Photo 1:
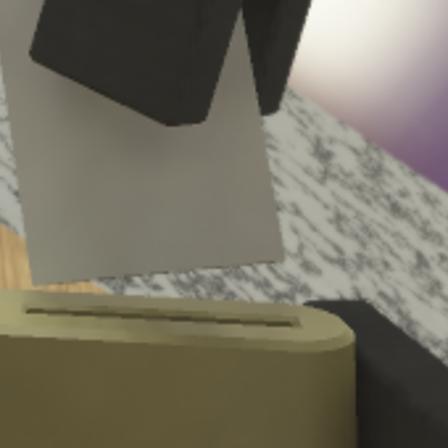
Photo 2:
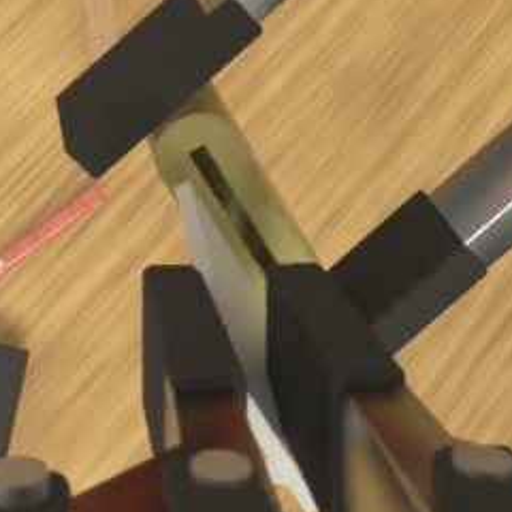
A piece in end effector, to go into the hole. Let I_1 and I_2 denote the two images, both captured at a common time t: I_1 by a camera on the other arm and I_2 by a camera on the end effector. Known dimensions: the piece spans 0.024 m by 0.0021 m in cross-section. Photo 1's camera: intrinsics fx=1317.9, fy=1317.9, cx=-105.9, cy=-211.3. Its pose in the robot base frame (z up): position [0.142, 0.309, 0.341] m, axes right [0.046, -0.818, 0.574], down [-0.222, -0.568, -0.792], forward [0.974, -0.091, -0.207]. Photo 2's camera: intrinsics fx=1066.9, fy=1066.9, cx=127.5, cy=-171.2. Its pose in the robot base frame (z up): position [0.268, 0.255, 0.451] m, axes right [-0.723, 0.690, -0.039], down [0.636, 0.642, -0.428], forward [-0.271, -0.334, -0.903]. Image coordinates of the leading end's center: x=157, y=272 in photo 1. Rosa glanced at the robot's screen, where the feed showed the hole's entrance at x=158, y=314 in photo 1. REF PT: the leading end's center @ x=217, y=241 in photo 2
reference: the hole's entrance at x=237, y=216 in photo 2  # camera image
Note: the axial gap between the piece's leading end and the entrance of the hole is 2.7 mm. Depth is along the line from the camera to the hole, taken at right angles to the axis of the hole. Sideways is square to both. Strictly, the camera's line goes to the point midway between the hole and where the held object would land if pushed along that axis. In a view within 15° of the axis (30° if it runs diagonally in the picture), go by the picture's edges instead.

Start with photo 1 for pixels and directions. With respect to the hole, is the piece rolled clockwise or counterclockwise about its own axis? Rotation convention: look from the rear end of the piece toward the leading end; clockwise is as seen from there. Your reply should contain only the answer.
clockwise
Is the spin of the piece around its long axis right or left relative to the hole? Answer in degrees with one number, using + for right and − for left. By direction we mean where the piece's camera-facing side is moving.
-2
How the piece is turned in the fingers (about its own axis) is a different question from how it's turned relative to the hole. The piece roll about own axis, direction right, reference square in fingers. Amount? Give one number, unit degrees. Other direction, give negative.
+29
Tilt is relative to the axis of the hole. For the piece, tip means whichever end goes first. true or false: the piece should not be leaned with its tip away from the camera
false
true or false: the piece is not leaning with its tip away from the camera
true
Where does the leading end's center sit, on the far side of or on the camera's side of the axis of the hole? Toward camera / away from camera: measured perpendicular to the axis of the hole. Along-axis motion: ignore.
far side
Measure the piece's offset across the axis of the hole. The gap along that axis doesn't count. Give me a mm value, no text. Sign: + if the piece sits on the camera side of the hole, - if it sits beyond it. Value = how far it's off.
-3.9
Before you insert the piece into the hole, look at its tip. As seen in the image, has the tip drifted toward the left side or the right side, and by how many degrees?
The right side, 9 degrees
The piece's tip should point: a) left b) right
a
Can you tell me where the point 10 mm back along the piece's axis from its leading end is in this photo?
x=140, y=165
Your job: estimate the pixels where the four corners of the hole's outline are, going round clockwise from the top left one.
x=27, y=303, x=293, y=317, x=297, y=326, x=25, y=311
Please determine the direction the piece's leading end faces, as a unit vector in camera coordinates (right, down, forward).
[0.13, 0.97, -0.20]
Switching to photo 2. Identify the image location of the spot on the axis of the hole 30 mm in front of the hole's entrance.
x=299, y=365
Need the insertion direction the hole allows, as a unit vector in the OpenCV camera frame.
[-0.14, -0.22, 0.97]
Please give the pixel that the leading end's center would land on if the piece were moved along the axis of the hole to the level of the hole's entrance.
x=213, y=230
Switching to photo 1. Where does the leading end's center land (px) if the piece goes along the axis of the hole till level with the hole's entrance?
x=157, y=301
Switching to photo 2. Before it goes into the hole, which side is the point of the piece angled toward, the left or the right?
It's angled toward the right.
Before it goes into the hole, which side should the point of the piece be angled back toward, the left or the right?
It should be angled back toward the left.
